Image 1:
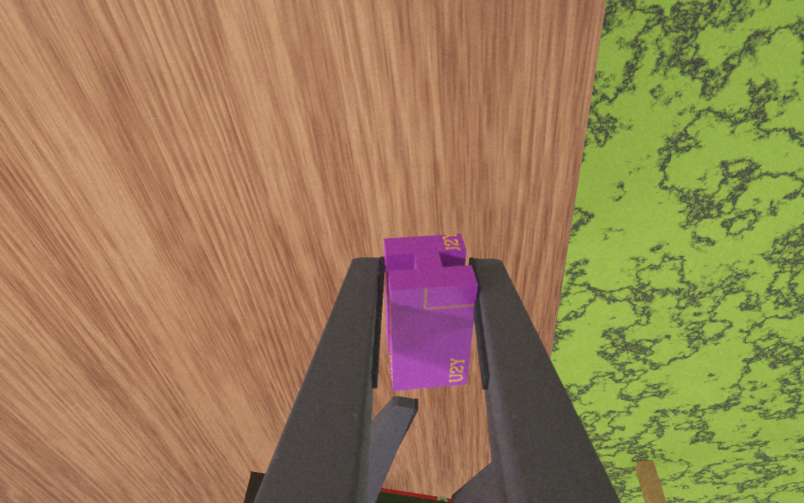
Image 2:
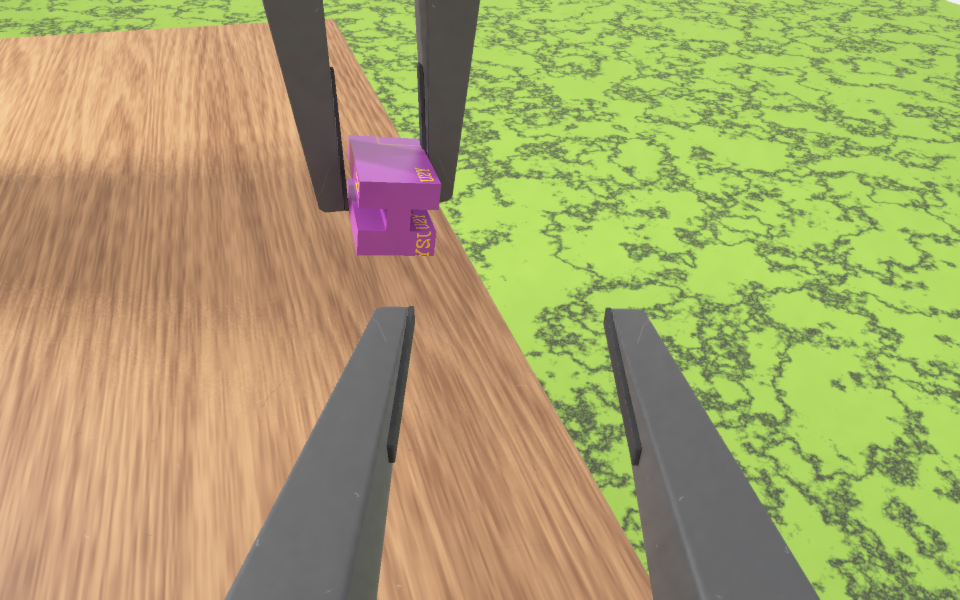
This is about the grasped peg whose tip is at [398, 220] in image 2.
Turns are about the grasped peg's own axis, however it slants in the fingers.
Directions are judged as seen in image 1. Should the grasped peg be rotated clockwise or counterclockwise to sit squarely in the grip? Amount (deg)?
Clockwise, 7°
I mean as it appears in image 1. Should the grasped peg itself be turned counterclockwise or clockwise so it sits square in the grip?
Clockwise
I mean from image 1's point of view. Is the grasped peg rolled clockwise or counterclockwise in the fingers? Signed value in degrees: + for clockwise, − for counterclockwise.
-7
